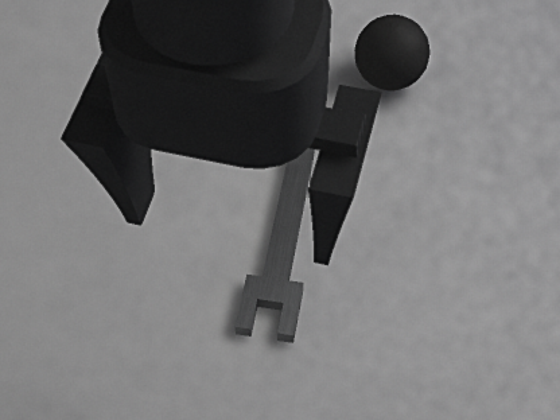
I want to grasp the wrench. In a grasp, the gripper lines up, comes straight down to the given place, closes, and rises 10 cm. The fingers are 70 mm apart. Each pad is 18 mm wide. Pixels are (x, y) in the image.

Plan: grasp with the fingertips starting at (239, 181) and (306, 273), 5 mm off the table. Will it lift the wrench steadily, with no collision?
No.
